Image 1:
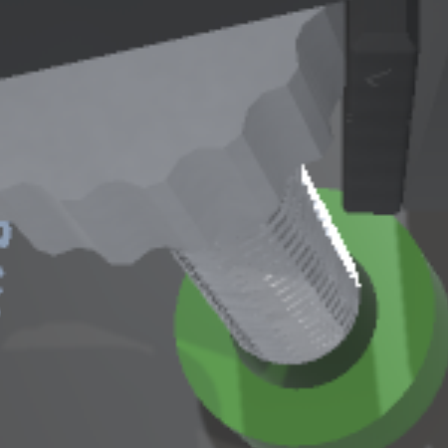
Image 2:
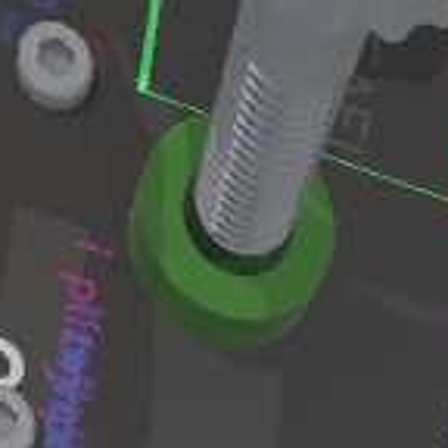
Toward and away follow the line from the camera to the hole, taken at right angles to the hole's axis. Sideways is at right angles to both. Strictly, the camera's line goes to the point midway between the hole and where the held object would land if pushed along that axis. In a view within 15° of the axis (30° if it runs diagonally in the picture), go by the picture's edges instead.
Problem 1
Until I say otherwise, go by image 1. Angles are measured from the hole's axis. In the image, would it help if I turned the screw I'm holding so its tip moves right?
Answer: Yes
